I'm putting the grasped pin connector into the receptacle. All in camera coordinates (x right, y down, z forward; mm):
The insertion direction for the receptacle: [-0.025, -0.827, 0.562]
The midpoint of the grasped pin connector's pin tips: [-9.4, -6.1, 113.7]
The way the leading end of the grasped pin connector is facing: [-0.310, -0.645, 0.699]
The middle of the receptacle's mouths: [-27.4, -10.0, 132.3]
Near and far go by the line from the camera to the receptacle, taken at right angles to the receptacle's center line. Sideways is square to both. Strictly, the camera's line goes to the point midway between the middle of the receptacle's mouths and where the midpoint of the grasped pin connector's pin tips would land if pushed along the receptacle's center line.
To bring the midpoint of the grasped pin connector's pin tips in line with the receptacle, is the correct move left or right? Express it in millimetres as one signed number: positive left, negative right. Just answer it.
15.2
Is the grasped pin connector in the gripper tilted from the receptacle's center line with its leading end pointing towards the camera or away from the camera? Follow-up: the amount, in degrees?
16° away
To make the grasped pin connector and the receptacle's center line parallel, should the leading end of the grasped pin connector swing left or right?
Right
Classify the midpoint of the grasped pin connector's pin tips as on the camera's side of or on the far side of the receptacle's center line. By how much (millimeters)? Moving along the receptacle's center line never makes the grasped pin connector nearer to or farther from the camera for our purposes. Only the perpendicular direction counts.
15.9 mm to the camera's side
